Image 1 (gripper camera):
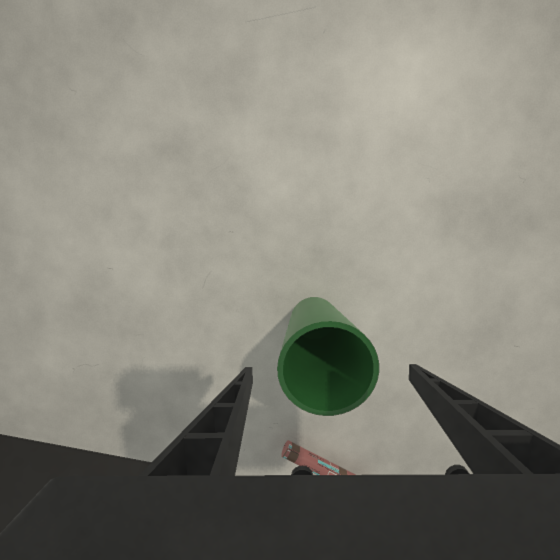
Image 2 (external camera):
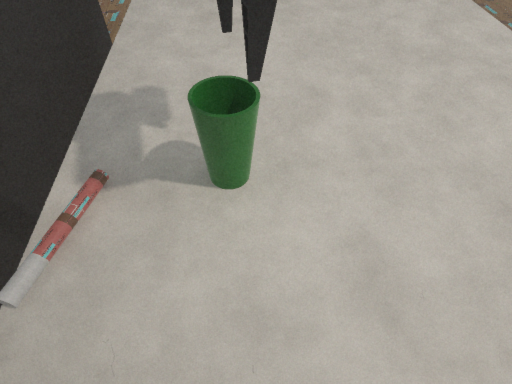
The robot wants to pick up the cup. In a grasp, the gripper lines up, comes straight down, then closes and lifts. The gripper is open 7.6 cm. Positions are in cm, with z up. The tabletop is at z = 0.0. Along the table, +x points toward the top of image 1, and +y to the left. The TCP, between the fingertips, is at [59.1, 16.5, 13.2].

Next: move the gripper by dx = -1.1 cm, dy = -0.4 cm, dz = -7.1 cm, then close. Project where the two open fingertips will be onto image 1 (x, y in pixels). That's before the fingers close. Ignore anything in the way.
[270, 341] and [374, 339]

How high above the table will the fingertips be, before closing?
6.1 cm

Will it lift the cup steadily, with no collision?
Yes.
